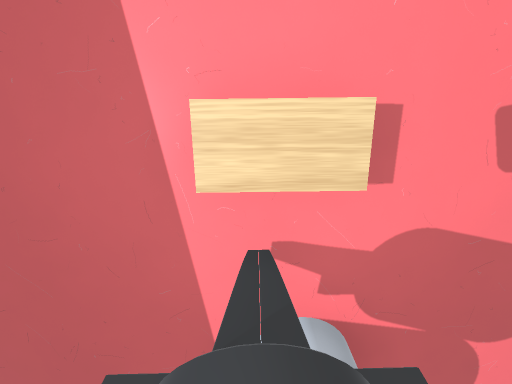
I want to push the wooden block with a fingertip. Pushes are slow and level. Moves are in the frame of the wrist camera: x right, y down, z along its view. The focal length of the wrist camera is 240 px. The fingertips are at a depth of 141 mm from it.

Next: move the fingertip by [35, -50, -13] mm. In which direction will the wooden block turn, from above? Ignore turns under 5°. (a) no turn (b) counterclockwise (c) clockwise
b

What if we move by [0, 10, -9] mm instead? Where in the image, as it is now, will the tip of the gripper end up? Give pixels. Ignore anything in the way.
[258, 279]

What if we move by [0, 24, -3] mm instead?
[258, 299]
